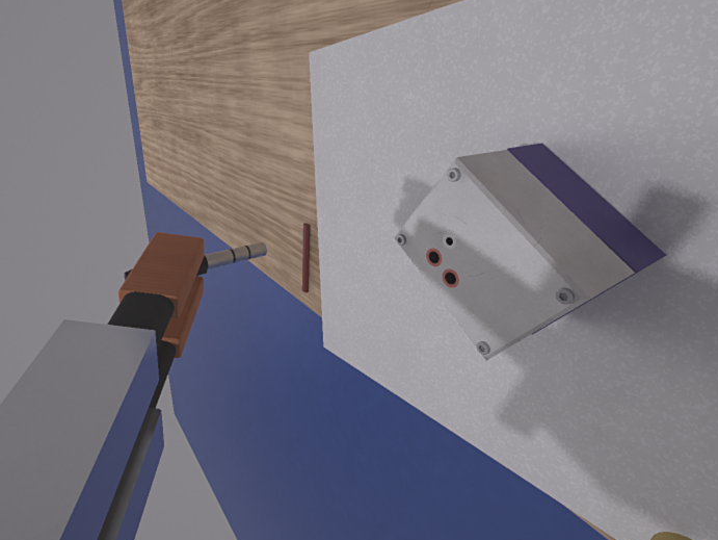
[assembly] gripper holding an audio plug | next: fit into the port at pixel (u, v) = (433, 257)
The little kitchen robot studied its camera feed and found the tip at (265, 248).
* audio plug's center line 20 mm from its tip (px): (225, 257)
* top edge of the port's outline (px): (432, 251)
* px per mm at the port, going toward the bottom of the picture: 1.9
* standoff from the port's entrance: 82.7 mm
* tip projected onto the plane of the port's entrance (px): (393, 217)
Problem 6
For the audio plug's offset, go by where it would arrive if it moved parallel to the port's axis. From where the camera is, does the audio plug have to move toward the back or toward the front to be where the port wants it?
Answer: front
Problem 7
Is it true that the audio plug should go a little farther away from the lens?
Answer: No
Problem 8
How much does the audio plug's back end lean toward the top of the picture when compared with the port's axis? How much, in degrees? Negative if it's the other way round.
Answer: 0
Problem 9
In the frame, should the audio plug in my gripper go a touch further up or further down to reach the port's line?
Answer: down
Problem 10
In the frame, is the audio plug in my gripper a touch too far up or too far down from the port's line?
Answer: up
